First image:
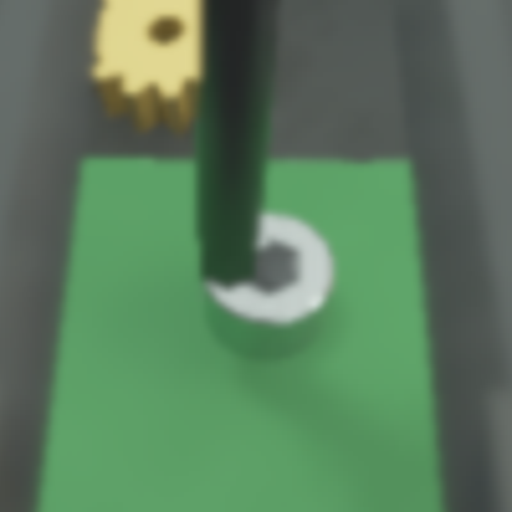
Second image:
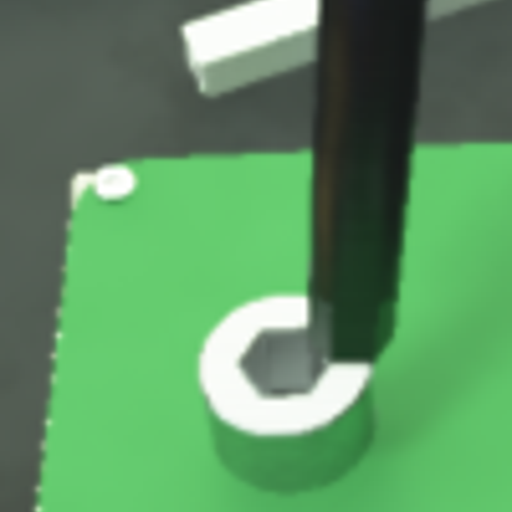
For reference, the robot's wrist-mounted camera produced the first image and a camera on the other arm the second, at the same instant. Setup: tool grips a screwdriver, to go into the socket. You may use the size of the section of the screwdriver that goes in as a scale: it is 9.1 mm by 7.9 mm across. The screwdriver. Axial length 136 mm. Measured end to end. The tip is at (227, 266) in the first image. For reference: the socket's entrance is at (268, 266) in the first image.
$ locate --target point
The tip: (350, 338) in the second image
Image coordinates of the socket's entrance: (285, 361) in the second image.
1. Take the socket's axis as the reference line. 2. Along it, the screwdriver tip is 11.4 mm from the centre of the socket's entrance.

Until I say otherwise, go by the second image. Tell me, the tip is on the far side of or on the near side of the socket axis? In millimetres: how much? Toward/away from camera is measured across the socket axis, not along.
6 mm to the near side
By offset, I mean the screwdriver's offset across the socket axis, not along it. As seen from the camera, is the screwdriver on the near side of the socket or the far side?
near
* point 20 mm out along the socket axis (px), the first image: (271, 187)
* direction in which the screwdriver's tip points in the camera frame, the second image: [-0.07, 0.64, 0.76]
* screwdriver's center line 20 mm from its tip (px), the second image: (359, 204)
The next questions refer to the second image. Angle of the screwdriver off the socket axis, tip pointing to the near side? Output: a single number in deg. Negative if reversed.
0.9
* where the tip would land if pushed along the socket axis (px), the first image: (227, 308)
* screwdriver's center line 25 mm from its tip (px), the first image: (231, 173)
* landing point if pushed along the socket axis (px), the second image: (355, 402)
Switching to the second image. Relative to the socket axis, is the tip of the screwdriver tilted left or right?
left
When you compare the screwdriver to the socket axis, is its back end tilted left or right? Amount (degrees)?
5.2° right
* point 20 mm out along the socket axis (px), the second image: (269, 244)
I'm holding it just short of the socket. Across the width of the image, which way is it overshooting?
To the right.
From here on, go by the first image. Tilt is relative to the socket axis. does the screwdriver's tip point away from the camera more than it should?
yes
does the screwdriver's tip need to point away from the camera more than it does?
no
